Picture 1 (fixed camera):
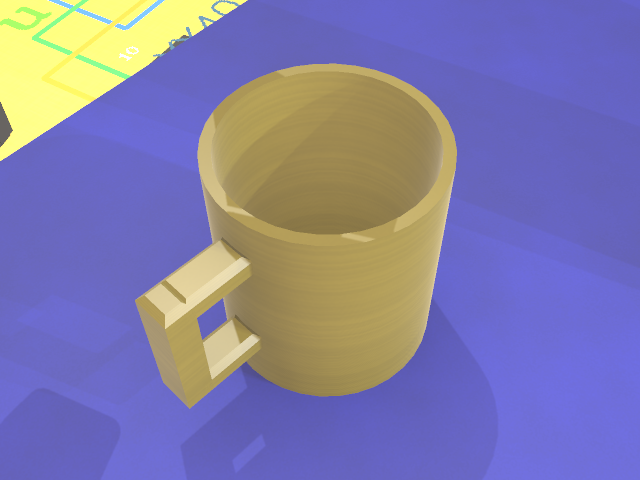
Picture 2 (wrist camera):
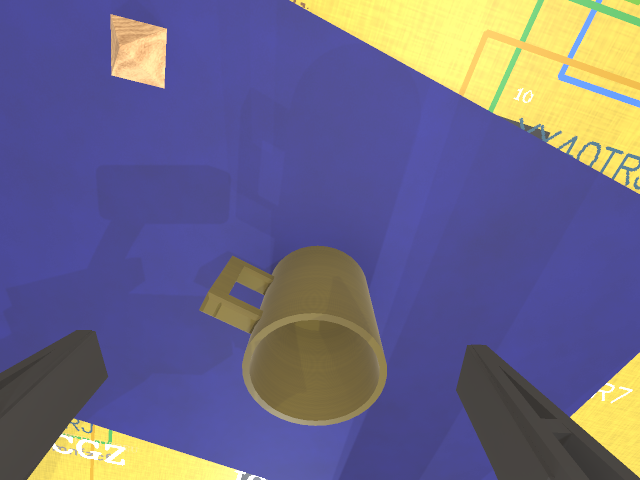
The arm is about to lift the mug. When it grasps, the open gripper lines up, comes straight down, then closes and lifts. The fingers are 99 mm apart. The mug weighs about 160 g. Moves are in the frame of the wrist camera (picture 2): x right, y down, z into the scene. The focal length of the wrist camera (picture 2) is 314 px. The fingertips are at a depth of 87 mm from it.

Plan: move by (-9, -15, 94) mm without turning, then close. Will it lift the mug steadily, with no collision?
Yes
